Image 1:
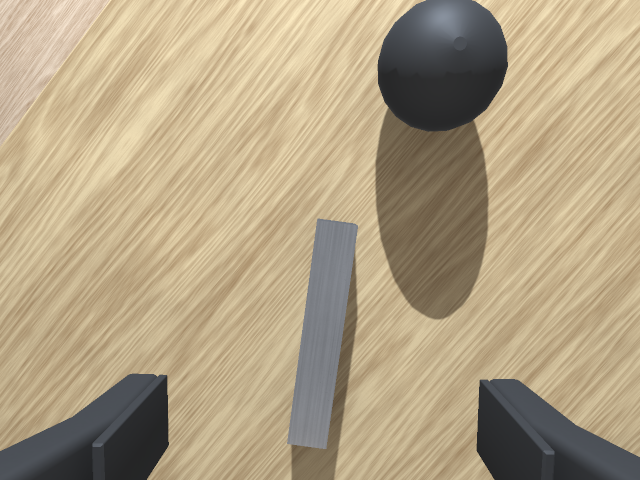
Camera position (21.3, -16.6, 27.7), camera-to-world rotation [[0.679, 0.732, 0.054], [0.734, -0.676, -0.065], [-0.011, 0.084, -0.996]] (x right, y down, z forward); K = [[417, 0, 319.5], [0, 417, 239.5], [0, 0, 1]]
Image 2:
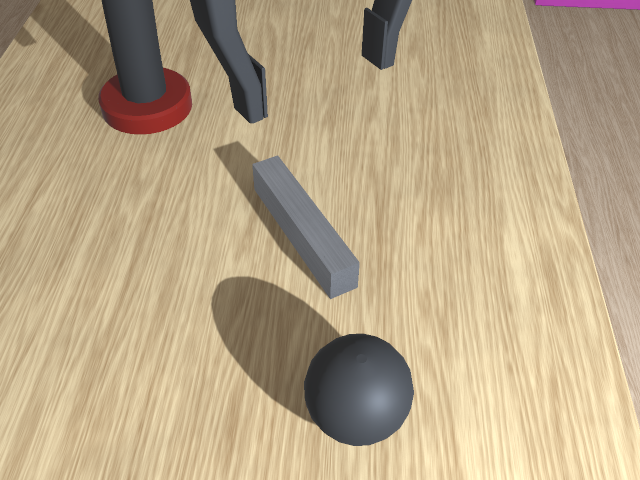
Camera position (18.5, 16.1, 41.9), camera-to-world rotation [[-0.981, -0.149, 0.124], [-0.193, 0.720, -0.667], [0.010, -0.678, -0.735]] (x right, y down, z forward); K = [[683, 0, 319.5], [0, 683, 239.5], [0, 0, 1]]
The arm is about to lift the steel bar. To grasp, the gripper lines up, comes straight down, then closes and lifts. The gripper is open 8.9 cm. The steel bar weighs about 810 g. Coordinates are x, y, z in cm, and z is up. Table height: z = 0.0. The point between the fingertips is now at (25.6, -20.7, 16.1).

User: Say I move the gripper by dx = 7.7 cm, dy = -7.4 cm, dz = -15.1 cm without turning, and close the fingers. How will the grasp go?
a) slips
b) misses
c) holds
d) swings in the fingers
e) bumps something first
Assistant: b

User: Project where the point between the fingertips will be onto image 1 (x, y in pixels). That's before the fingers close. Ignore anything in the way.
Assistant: (320, 453)

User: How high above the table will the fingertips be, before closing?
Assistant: 1.0 cm

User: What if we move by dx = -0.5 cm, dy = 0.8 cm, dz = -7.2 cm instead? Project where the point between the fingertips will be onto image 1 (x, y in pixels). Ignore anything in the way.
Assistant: (329, 316)

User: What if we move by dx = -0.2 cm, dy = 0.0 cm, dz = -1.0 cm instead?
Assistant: (318, 391)

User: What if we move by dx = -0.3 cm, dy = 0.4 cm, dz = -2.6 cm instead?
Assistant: (323, 362)

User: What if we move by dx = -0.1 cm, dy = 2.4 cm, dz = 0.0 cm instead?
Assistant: (380, 354)
